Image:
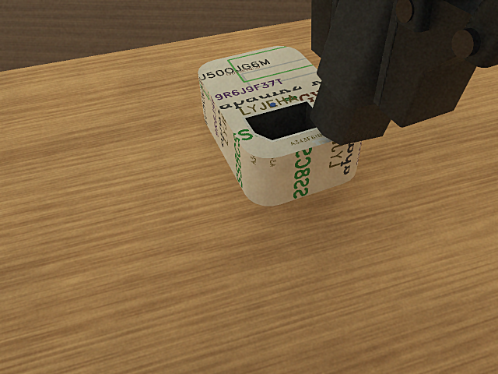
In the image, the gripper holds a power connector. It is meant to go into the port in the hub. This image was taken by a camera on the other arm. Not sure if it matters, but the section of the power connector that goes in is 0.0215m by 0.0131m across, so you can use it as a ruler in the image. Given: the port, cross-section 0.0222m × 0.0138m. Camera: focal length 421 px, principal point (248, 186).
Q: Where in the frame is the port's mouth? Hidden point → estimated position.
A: (285, 121)

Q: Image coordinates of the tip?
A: (350, 126)

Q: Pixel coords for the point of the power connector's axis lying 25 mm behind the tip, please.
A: (381, 53)

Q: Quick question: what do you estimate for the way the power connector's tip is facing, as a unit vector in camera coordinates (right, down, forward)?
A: [-0.14, 0.64, 0.75]

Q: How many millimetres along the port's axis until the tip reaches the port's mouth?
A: 2.0 mm

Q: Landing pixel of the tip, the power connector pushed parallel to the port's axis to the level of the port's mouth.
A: (349, 131)

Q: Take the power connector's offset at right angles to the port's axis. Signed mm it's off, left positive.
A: -19.8 mm

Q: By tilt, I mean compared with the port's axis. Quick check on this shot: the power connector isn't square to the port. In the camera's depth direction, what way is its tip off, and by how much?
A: Away from the camera, 2°

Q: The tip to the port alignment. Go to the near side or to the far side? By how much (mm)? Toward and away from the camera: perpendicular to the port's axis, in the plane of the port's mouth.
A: far side, 3.0 mm

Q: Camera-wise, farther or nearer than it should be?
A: Nearer

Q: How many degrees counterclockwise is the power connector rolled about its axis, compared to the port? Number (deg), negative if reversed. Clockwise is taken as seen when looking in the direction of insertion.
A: +2
